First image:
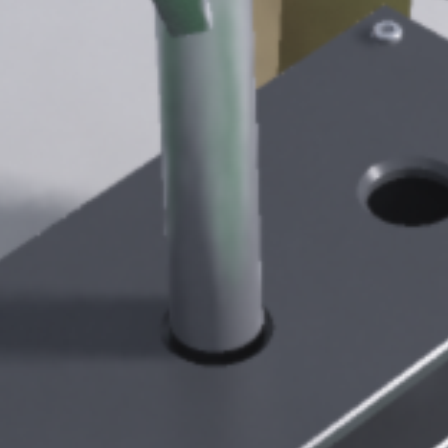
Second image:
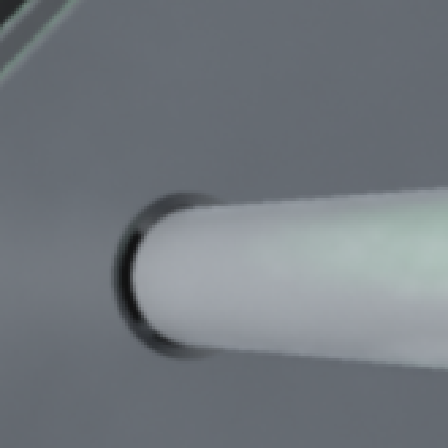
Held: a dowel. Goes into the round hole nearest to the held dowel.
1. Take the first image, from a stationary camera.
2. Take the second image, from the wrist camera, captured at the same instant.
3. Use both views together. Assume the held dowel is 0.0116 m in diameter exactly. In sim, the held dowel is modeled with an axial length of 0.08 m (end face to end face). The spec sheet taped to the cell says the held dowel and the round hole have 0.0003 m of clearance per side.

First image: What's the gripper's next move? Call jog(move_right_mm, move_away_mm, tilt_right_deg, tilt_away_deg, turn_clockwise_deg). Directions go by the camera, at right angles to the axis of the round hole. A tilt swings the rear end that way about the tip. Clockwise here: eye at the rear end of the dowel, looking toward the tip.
jog(0.0, 0.0, 0, 0, 0)
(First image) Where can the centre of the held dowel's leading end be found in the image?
(216, 320)
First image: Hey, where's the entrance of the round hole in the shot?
(216, 328)
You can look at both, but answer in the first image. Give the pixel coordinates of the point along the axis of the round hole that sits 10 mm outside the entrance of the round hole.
(214, 268)
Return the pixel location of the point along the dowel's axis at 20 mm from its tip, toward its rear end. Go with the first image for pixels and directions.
(211, 198)
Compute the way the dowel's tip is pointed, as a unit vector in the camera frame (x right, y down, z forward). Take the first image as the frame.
[0.05, 0.76, 0.65]
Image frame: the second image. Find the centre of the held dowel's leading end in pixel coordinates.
(195, 276)
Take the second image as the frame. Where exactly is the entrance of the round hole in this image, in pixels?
(189, 276)
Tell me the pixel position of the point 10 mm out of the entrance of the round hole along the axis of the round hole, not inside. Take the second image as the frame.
(245, 276)
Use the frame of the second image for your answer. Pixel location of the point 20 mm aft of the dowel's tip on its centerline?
(316, 277)
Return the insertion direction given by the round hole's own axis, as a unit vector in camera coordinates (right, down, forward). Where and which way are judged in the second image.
[-0.37, 0.00, 0.93]
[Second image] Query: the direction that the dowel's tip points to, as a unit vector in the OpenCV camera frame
[-0.37, 0.00, 0.93]
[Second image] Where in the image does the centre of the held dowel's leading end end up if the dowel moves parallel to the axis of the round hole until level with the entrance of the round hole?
(189, 276)
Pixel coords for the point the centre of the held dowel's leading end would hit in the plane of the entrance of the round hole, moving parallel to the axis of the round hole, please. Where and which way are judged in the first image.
(216, 327)
